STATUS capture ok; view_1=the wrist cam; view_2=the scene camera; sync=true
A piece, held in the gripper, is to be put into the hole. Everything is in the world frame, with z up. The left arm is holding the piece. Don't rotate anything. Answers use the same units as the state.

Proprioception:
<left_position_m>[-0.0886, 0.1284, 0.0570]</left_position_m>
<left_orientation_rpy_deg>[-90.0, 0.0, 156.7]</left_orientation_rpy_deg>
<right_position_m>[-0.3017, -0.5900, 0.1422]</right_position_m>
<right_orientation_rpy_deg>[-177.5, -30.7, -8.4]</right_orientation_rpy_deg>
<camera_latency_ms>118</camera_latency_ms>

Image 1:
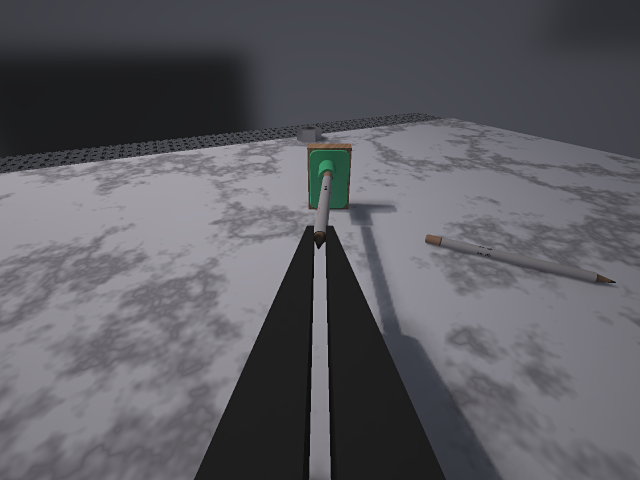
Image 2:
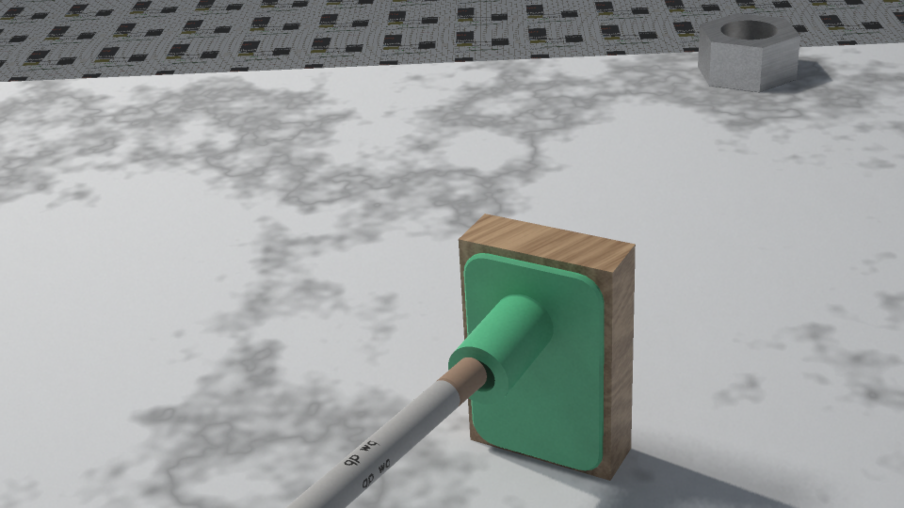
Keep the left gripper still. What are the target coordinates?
[-0.0886, 0.1284, 0.0570]
